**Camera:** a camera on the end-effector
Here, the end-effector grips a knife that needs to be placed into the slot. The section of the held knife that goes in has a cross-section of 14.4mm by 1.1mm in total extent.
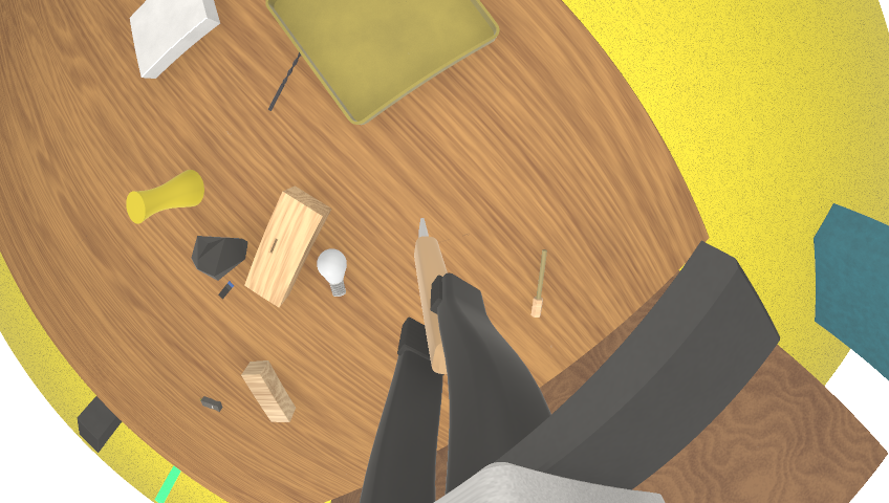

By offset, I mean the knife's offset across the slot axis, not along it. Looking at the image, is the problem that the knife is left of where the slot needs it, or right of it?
It's right of it.

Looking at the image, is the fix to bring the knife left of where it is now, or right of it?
The fix is to bring it left.

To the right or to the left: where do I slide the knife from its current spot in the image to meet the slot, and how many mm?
To the left, 136.2 mm

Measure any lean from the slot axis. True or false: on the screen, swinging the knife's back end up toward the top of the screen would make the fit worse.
False

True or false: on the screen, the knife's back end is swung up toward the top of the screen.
False

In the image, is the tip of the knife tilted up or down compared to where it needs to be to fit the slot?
up

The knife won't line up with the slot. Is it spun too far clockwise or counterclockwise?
It's spun 24° too far counterclockwise.

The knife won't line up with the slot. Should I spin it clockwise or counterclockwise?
Spin it 24° clockwise.

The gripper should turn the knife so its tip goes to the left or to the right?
So the tip goes to the right.

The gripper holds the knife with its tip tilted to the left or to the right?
The tip is tilted to the left.

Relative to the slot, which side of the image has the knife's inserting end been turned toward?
Left

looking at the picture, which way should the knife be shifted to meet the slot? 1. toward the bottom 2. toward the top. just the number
1

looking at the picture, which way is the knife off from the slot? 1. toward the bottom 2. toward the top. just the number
2

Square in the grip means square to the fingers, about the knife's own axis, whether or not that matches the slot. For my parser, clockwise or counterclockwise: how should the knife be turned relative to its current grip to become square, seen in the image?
clockwise

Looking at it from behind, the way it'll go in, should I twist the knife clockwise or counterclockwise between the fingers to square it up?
clockwise
